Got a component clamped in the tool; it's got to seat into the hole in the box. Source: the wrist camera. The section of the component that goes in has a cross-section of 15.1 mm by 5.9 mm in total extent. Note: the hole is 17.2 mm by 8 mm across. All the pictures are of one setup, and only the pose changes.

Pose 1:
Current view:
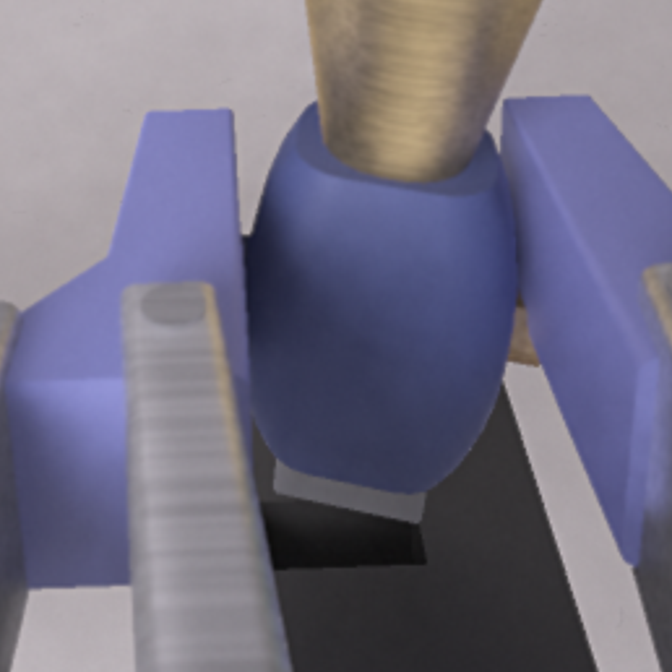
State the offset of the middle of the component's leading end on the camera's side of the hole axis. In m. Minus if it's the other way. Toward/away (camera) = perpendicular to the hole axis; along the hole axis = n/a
-0.003

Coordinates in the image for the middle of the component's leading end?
(348, 485)

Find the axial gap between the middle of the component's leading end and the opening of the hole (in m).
0.003 m

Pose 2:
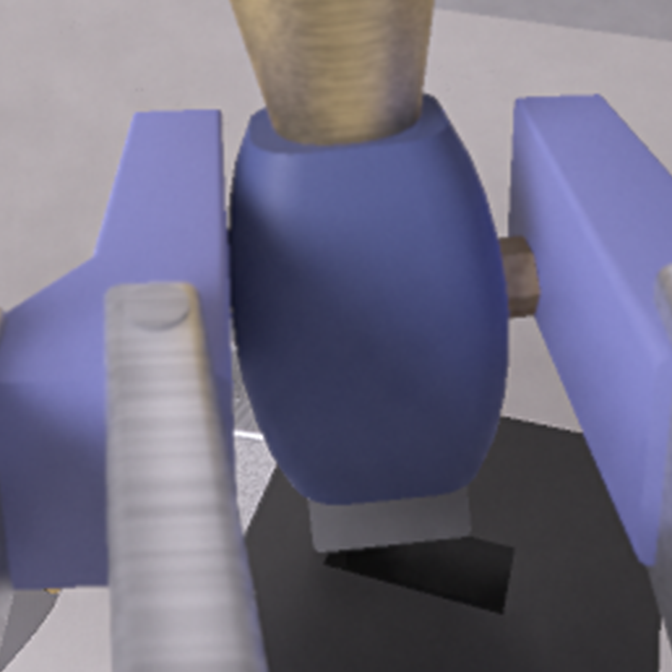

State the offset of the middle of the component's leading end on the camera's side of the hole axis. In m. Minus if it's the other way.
-0.001

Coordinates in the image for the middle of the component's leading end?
(388, 524)

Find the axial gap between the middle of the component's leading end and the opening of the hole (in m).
0.003 m

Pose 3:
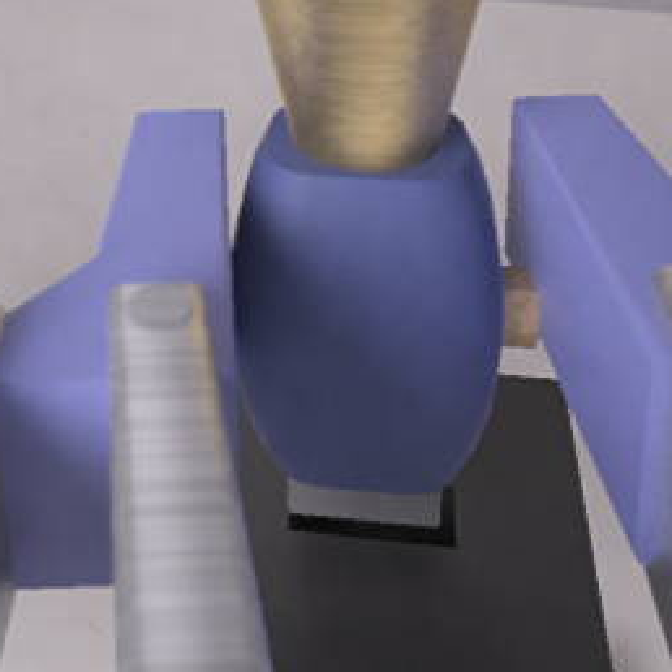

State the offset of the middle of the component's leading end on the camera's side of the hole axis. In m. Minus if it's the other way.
0.002

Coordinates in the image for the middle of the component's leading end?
(364, 497)

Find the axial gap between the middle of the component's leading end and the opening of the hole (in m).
0.004 m
